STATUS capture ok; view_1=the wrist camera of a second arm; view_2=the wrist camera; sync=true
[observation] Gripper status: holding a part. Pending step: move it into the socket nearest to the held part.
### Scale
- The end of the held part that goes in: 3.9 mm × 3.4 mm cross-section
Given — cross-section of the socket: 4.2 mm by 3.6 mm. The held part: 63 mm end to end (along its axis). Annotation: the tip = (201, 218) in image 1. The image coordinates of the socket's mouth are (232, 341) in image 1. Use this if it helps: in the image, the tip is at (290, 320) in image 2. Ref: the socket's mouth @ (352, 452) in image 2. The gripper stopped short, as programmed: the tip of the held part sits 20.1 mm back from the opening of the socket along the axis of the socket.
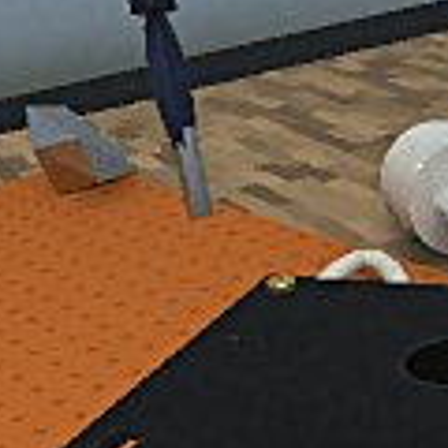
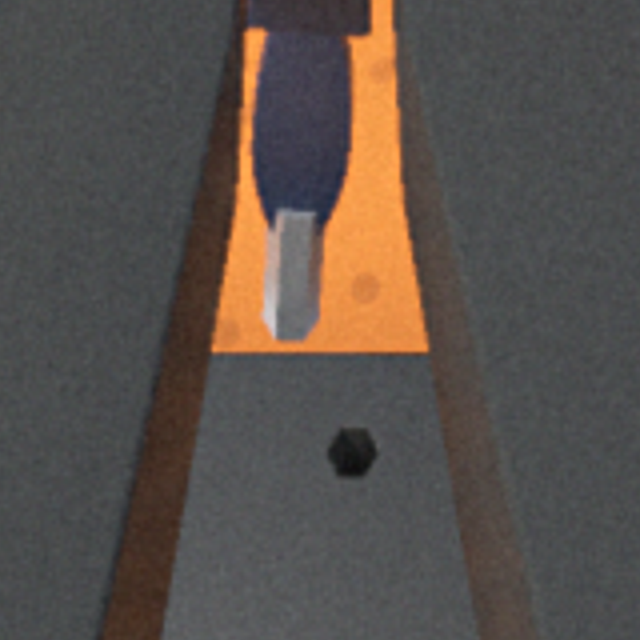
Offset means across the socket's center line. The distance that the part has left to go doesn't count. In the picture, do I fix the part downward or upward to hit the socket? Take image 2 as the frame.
Fix it downward in the picture.
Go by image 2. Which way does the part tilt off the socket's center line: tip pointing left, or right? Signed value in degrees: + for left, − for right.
+16
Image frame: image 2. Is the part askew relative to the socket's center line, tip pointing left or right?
Left
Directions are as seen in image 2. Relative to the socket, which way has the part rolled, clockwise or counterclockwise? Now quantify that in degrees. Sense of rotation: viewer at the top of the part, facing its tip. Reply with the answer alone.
Counterclockwise, 4°
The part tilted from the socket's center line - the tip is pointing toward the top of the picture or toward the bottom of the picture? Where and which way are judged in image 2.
Down
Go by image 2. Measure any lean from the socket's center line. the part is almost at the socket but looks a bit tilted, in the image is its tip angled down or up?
its tip is angled down.
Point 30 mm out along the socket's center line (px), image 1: (206, 156)
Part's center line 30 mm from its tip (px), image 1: (157, 25)
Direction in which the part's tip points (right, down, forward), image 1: [0.22, 0.98, -0.02]
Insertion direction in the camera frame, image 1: [0.15, 0.94, 0.32]
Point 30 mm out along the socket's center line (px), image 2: (248, 299)
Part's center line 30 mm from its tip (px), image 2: (308, 29)
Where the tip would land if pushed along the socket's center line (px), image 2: (355, 419)
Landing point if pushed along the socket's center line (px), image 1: (219, 340)
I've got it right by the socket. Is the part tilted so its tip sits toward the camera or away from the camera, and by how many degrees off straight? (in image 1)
Tip toward the camera, 20°
